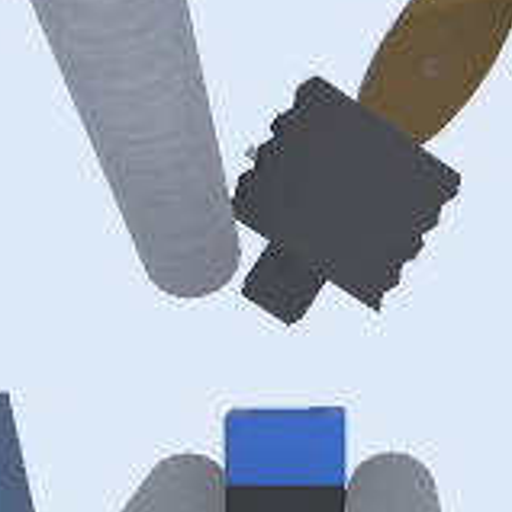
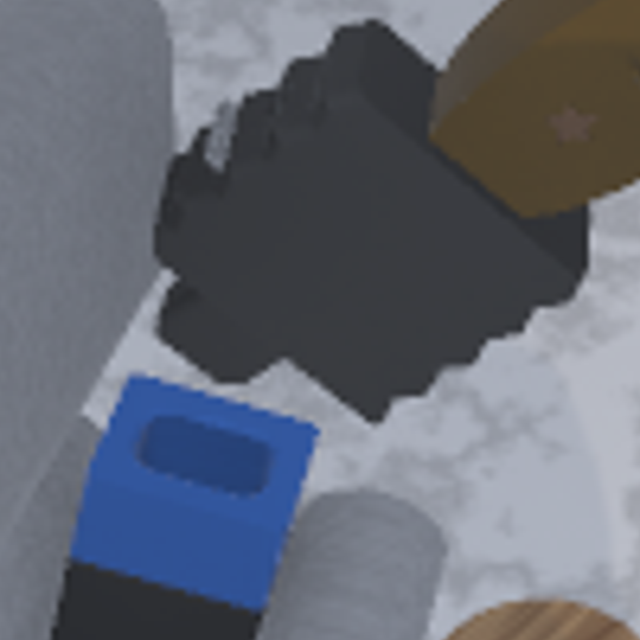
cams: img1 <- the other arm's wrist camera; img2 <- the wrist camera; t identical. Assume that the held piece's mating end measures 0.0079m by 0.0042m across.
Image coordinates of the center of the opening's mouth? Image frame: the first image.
[286, 411]

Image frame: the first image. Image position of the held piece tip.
[265, 310]

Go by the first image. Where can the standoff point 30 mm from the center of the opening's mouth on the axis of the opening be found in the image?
[284, 157]

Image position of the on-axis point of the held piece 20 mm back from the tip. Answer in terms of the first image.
[360, 166]

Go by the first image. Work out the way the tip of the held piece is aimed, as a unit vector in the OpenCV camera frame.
[-0.55, 0.83, 0.00]

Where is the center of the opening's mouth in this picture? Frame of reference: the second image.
[206, 450]

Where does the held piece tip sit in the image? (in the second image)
[194, 344]

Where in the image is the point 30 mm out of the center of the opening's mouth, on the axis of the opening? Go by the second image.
[291, 115]

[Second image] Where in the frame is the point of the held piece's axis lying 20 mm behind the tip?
[417, 192]

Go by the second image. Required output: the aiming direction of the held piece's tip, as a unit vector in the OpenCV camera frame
[-0.76, 0.55, 0.35]

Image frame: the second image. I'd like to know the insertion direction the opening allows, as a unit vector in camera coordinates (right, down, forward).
[-0.28, 0.82, 0.50]

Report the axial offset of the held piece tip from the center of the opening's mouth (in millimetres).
12.2

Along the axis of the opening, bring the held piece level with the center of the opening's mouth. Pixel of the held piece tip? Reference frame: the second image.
[162, 474]

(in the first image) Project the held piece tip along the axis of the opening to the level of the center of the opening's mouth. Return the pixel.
[266, 414]

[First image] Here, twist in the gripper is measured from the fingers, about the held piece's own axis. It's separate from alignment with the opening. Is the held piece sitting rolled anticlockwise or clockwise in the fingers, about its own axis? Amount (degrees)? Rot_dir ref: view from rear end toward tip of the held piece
1° clockwise

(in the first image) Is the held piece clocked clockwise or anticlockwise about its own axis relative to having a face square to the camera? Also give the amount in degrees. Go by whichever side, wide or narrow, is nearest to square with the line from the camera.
4° anticlockwise

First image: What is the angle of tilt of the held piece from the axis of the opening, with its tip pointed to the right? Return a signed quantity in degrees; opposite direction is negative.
-34

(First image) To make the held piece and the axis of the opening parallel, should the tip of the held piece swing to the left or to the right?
right

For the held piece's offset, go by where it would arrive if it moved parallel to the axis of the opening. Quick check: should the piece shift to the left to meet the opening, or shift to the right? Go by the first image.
It should shift to the right.

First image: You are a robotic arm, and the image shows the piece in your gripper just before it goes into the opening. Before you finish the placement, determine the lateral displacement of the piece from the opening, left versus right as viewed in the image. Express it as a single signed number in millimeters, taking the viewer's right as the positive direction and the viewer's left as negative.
-2.4 mm

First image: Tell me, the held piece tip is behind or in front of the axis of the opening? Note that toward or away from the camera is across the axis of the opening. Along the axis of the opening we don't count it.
in front

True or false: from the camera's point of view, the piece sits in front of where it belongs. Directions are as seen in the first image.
True

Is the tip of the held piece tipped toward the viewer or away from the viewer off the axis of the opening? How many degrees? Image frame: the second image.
1° away
